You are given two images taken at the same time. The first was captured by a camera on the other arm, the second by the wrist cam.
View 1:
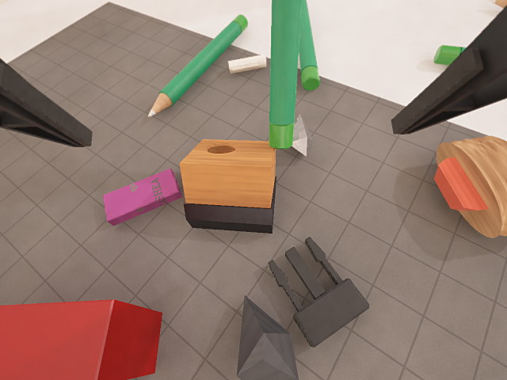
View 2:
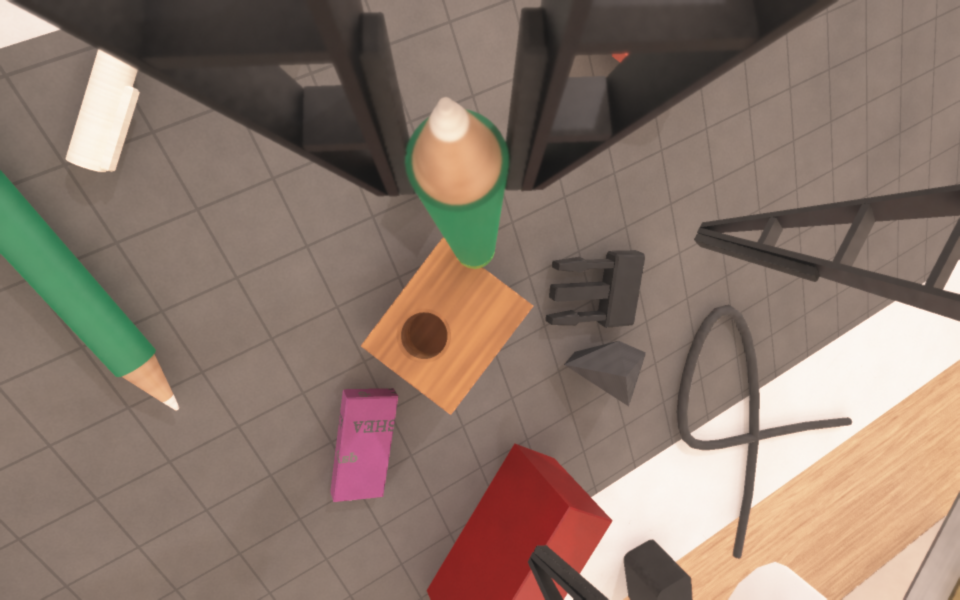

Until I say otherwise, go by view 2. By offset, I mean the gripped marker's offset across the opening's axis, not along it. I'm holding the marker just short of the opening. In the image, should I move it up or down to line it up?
down
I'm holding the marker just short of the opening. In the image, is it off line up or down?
up
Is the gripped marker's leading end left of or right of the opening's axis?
Right
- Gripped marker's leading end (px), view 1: [280, 145]
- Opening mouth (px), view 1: [221, 147]
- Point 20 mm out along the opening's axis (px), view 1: [218, 112]
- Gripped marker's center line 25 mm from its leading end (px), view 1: [282, 99]
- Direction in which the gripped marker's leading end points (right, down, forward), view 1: [0.01, 0.88, 0.48]
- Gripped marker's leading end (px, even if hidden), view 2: [474, 249]
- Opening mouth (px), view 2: [423, 335]
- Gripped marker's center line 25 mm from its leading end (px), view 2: [473, 240]
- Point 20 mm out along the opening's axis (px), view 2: [416, 339]
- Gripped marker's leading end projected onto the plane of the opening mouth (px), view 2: [474, 249]
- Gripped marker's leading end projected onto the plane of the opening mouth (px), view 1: [280, 147]
